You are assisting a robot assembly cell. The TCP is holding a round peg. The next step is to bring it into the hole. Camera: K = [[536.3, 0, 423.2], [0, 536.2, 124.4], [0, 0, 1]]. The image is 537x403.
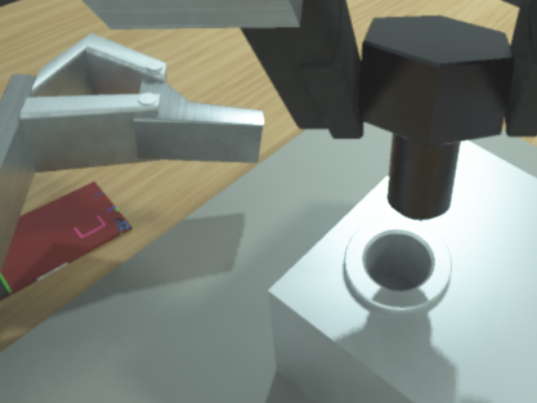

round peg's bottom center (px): [418, 206]
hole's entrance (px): [398, 258]
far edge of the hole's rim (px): [404, 232]
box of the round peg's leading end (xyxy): [394, 193, 440, 221]
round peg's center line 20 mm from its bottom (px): [428, 125]
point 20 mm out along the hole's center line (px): [409, 204]
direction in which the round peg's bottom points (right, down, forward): [-0.11, 0.89, 0.45]
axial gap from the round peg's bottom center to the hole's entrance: 16.0 mm
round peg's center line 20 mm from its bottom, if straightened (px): [431, 141]
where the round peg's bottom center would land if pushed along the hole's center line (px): [409, 249]
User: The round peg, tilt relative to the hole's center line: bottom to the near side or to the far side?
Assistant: near side
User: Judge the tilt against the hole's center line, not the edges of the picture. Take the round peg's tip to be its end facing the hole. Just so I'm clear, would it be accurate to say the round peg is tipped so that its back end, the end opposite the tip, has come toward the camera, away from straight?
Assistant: No
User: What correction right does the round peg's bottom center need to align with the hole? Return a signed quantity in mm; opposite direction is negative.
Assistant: -2.0
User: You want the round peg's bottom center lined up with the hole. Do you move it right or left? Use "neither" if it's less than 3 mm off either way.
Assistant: neither
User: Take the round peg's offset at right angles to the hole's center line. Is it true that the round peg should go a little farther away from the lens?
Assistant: No
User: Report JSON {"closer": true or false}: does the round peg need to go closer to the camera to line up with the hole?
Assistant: {"closer": true}
